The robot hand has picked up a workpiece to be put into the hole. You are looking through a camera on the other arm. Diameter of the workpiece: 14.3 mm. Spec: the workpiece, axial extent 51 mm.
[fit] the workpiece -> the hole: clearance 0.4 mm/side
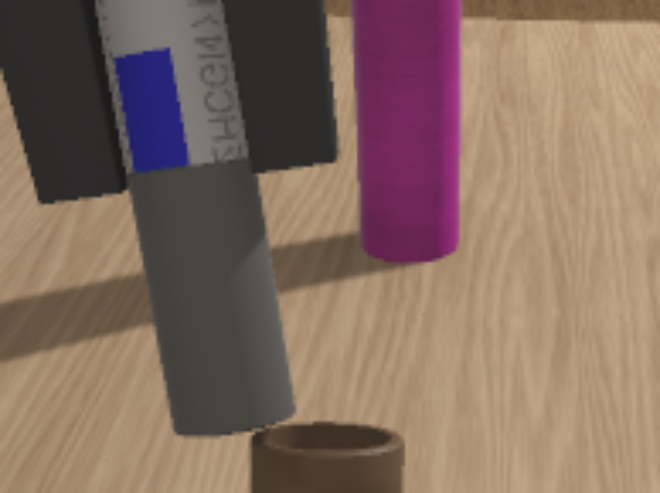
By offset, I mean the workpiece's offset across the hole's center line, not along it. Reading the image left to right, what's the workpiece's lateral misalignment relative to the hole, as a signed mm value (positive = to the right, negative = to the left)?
-10.5 mm
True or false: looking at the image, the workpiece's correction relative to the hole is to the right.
True
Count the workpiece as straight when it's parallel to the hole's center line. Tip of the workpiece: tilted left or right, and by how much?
Right by 9°
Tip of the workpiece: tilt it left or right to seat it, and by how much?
Left by 9°
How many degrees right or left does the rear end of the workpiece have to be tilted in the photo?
9° right.
